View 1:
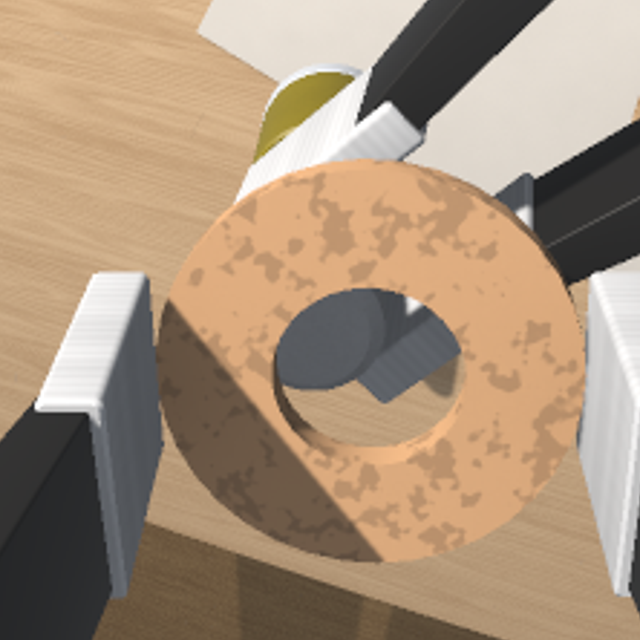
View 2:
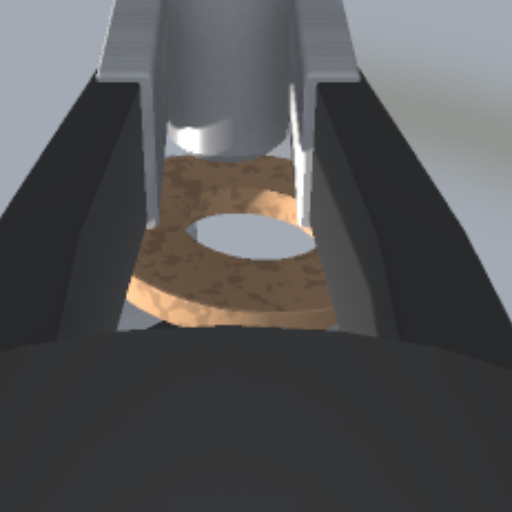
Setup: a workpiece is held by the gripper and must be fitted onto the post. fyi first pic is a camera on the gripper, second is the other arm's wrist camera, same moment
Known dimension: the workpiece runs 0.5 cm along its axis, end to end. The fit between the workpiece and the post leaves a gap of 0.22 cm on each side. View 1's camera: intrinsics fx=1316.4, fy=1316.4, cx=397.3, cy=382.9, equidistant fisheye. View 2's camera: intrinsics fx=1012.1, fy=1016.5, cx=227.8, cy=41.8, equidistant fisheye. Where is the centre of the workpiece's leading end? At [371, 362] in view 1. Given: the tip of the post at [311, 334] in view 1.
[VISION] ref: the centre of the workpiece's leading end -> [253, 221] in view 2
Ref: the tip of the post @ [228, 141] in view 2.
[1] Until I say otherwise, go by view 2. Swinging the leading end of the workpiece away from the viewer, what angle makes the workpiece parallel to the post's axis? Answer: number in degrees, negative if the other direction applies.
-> -0.1
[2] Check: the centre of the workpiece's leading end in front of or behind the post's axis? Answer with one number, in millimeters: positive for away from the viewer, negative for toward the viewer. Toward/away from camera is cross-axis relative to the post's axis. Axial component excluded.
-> -7.1
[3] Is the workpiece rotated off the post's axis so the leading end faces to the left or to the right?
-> right
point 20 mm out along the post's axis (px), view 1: [305, 406]
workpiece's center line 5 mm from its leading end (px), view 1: [368, 378]
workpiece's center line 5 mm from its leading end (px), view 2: [250, 246]
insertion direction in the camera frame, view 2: [0.00, -0.95, -0.33]
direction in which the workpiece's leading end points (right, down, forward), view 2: [0.09, -0.94, -0.32]
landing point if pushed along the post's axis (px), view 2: [254, 159]
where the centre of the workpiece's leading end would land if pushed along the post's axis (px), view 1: [371, 323]
